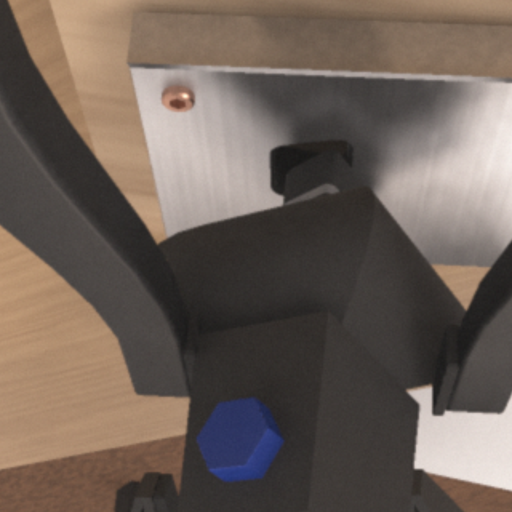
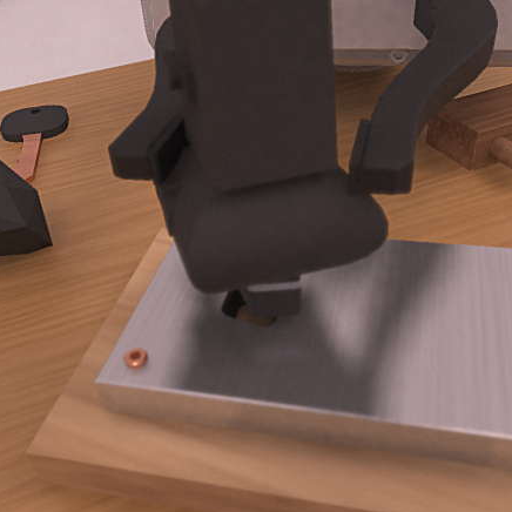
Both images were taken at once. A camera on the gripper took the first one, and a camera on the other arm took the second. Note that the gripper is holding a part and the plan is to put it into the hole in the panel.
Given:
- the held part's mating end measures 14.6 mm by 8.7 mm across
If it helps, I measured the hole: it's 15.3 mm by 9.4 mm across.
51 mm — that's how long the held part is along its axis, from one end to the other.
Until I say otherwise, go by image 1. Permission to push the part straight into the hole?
Not yet. Tilt the part's rear end 3° right and 5° farther from the camera, pivoting on its tip. Turn it 29° clockwise, as seen from its rear end. Move the part 3 mm left and 1 mm closer to the camera. Then guide it straight in.

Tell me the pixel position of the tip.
[331, 185]

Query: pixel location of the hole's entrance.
[310, 173]

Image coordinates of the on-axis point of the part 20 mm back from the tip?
[318, 317]

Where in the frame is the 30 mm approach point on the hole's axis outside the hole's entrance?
[298, 387]

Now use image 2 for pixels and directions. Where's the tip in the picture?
[268, 298]

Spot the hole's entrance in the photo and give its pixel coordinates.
[254, 295]

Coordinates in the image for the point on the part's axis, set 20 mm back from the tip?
[259, 195]

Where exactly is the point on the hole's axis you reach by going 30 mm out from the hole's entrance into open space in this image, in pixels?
[242, 143]

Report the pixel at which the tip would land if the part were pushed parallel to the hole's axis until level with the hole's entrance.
[268, 301]

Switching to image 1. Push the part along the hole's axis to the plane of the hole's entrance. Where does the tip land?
[332, 179]

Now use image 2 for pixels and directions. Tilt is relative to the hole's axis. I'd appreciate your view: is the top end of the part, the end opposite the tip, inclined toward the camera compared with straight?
No

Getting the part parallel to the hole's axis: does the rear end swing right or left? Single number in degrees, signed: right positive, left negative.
+1
